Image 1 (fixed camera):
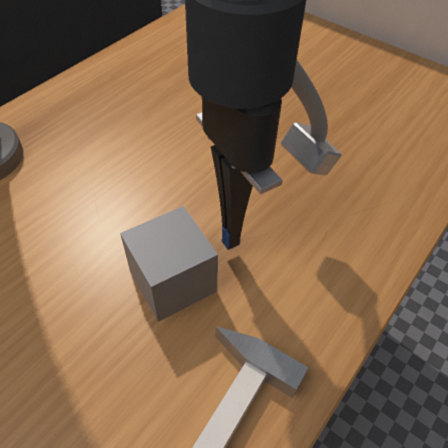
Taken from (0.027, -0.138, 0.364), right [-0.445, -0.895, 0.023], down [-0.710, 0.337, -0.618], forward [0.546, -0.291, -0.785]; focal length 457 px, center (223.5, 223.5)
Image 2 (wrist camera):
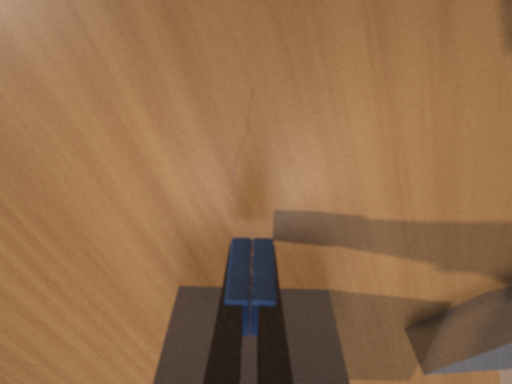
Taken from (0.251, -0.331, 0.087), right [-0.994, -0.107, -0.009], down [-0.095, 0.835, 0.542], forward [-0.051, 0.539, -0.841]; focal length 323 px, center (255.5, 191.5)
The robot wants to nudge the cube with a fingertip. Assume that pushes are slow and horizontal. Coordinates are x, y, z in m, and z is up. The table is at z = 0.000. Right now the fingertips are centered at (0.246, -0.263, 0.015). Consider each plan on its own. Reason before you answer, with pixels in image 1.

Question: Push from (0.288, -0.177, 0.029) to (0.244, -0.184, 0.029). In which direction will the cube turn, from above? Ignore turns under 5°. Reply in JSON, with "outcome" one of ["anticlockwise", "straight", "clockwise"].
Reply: Center of mass: (170, 263)
Path: (126, 233) to (151, 267)
Looking along the push, its line passes 0.016 m right of the center of mass.
Pushing on the right turns it counterclockwise.
Answer: {"outcome": "anticlockwise"}

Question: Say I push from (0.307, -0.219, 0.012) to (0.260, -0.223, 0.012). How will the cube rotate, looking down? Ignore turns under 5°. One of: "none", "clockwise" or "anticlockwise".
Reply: Center of mass: (170, 263)
Path: (163, 214) to (186, 249)
Looking along the push, its line passes 0.024 m left of the center of mass.
Pushing on the left turns it clockwise.
Answer: clockwise

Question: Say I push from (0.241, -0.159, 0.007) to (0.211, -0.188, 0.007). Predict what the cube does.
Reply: Center of mass: (170, 263)
Path: (127, 293) to (171, 308)
Looking along the push, its line passes 0.029 m right of the center of mass.
Pushing on the right turns it counterclockwise.
Answer: It slides, and turns counterclockwise by about 30° (seen from above).
